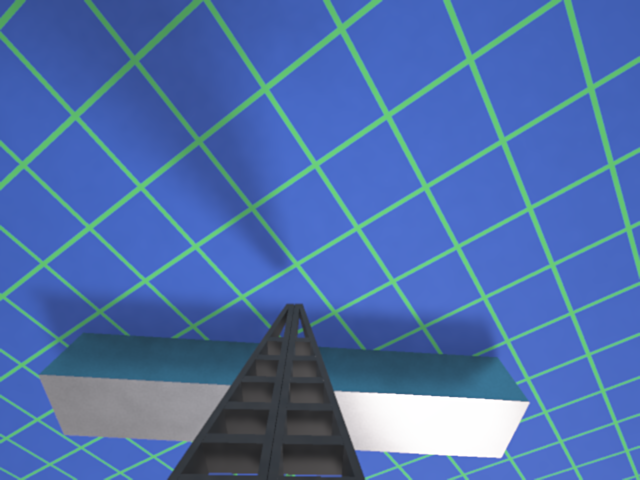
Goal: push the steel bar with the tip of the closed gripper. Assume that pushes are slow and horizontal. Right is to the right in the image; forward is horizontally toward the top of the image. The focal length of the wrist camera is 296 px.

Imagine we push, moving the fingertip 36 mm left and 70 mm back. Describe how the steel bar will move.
It slides, and turns counterclockwise by about 20° (seen from above).

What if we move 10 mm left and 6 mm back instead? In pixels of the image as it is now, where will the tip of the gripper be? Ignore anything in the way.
[272, 318]

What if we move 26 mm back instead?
[296, 354]

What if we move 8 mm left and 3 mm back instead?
[277, 312]
